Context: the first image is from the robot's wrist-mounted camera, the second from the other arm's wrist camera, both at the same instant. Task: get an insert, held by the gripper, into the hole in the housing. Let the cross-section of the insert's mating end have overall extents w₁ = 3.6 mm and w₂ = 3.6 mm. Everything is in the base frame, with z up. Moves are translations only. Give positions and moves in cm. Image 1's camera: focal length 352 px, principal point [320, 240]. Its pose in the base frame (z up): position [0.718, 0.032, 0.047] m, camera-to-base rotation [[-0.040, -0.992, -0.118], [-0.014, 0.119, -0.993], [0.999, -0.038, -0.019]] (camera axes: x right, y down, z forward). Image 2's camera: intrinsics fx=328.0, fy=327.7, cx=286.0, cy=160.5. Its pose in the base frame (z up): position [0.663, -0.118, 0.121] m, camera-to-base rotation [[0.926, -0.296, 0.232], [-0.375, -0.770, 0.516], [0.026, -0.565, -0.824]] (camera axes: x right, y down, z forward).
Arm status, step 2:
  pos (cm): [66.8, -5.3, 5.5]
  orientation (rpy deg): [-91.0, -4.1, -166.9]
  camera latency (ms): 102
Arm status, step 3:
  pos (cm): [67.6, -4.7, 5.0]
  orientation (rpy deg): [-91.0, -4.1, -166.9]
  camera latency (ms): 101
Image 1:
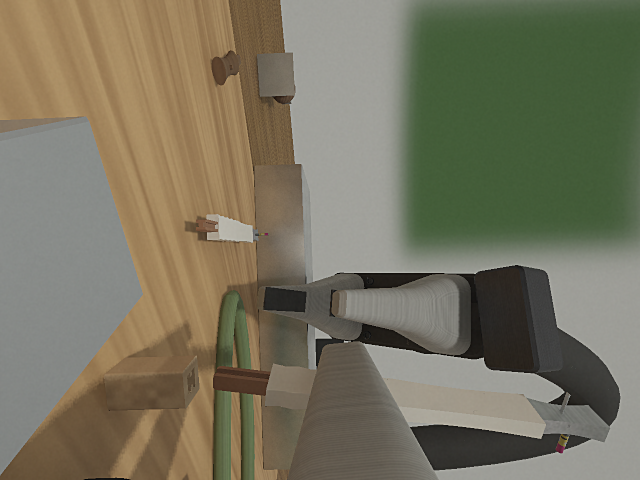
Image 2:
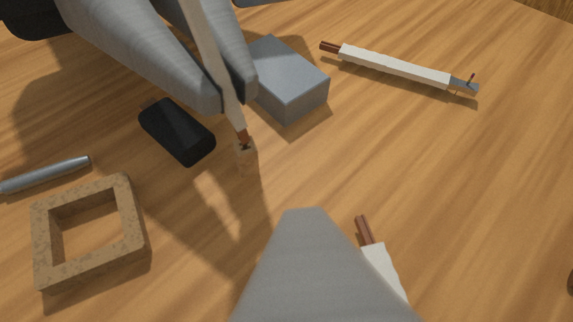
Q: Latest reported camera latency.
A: 101 ms
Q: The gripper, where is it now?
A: [67.6, -4.7, 5.0]
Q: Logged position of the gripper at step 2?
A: [66.8, -5.3, 5.5]
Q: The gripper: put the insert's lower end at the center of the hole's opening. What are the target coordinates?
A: [67.6, -4.6, 4.5]
